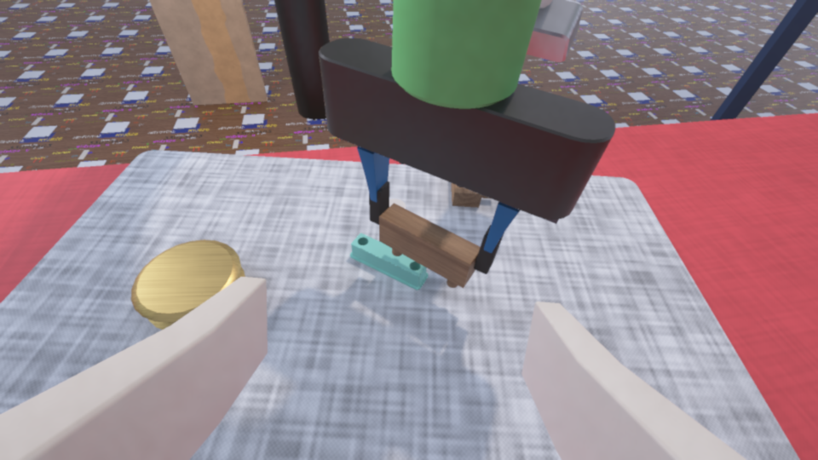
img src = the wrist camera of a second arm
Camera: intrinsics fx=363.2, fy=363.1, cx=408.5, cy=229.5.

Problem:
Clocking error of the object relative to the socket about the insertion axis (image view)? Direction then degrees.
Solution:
CW 4.3 deg
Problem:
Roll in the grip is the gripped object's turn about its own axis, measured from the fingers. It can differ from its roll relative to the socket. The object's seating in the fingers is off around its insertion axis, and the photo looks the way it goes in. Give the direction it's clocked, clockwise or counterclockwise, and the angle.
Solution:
clockwise, 4.3°
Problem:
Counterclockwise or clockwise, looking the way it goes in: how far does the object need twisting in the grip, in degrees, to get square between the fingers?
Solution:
counterclockwise, 4.3 degrees
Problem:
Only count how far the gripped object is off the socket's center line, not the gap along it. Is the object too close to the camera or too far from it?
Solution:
Too close
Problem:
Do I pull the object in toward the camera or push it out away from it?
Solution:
Push it out away from the camera, 17.8 mm.
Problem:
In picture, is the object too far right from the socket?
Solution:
Yes
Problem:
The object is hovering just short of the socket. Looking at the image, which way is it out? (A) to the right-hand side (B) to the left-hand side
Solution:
A
